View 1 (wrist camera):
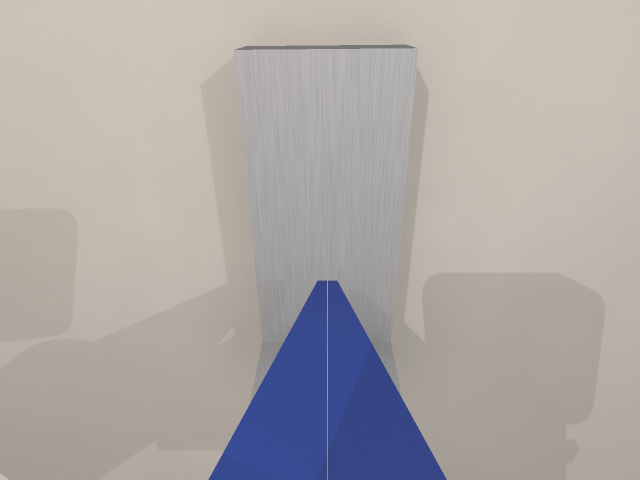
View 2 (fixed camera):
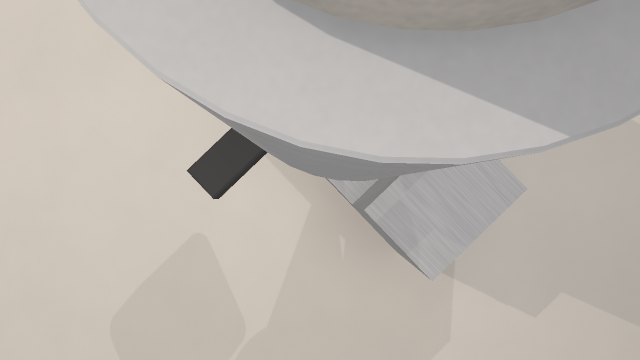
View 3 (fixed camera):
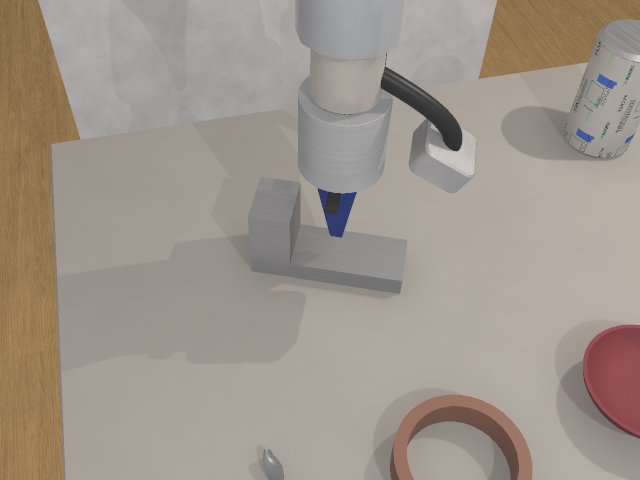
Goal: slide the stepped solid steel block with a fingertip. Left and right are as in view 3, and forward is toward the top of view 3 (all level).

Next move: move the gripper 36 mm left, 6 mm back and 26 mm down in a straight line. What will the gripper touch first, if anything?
The stepped solid steel block
